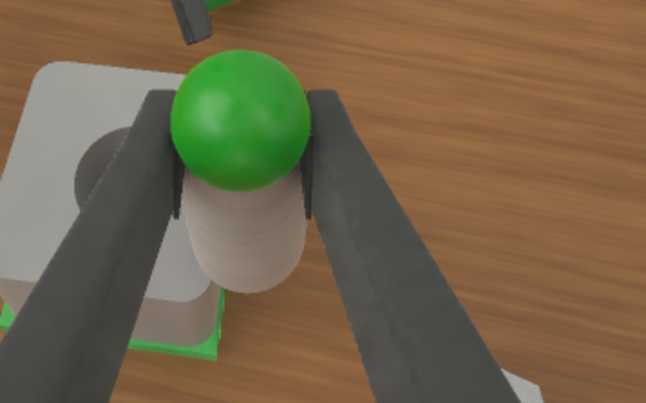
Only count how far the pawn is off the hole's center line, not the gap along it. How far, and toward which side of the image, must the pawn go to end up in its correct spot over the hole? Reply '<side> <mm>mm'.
left 27.0mm

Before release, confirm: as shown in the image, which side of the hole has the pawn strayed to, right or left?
Right

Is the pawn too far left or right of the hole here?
right

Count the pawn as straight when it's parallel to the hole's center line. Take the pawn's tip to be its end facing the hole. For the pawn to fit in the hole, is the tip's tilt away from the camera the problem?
Yes

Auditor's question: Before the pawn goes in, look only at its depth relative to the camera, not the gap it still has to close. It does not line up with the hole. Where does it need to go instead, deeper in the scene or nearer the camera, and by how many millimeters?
Deeper in the scene, 19.0 mm

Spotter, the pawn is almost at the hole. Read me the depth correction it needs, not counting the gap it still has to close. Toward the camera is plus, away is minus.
-19.0 mm

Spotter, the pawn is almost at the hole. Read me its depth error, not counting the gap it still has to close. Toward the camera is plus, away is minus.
+19.0 mm

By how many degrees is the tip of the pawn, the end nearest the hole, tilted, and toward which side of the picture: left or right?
2° to the right

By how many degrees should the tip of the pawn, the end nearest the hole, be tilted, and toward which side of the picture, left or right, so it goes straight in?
2° to the left
